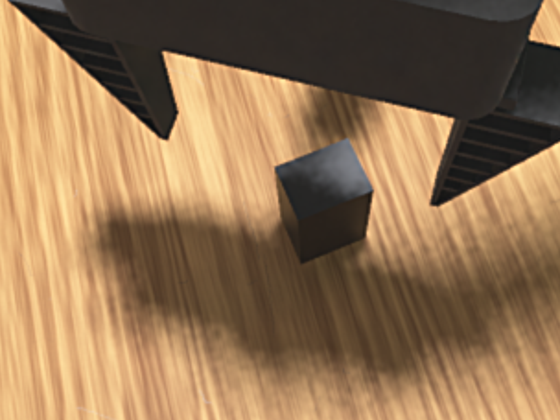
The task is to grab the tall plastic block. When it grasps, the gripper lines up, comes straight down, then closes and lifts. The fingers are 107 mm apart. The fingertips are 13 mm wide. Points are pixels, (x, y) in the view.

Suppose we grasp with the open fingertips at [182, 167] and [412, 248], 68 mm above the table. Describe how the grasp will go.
The fingers miss it, and close on air.
